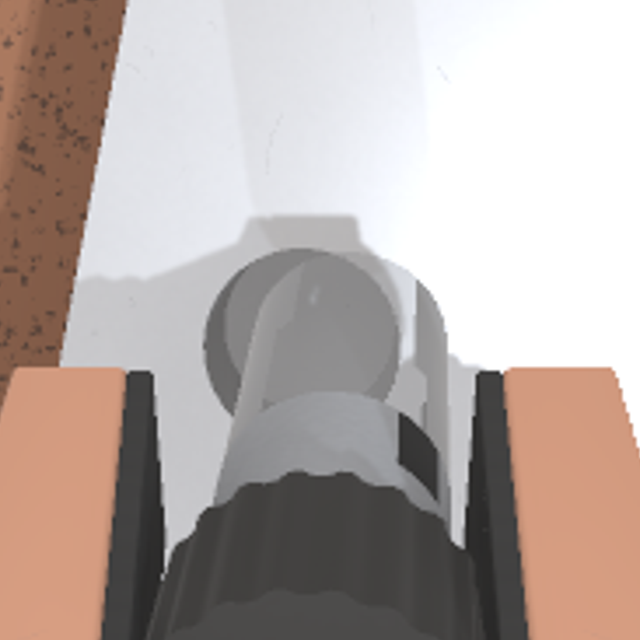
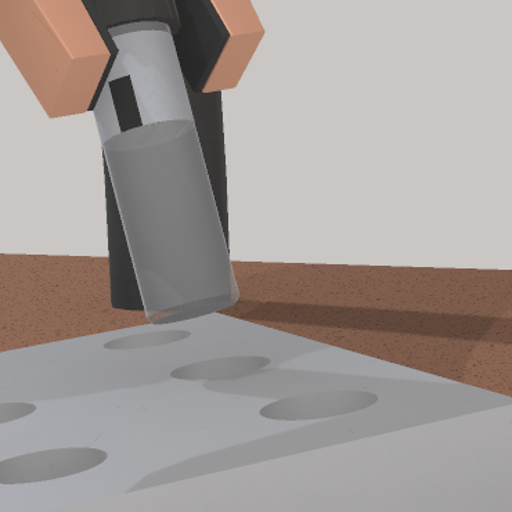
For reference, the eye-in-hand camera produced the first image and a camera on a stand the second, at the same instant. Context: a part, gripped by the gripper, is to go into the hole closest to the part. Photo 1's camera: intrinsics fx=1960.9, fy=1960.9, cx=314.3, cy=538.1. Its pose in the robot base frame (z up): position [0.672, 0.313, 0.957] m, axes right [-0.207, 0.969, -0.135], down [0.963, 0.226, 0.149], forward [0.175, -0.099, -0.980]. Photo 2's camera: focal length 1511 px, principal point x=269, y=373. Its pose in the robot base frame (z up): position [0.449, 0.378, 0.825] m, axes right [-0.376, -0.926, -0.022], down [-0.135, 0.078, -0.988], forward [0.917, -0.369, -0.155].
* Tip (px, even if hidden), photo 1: x=350, y=340
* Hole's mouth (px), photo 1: x=301, y=348
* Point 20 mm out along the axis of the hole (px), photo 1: x=294, y=368
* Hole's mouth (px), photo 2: x=220, y=367
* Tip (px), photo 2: x=194, y=312
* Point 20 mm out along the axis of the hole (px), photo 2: x=204, y=250
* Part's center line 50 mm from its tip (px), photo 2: x=120, y=25
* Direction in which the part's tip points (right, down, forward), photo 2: [0.25, 0.97, -0.06]
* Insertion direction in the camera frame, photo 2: [0.13, 0.97, 0.20]
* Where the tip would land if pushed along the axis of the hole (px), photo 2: x=203, y=373
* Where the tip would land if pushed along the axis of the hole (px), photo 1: x=351, y=331

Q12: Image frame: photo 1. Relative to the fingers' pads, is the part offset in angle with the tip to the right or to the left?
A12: Right

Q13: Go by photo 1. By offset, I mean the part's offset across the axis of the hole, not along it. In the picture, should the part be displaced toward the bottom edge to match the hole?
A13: Yes

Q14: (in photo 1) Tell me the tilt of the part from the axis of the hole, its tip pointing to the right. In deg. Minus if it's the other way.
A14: +2

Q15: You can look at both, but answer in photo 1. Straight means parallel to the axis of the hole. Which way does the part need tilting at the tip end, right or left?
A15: Left

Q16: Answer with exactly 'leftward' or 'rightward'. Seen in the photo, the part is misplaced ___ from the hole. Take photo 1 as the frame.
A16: rightward

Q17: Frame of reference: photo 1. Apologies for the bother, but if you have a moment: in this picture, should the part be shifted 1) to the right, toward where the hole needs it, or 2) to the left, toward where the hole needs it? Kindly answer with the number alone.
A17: 2

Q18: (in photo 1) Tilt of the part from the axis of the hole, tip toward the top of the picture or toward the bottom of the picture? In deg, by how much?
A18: Up, 16°

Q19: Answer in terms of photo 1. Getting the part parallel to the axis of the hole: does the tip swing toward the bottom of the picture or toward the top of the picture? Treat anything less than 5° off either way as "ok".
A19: Down
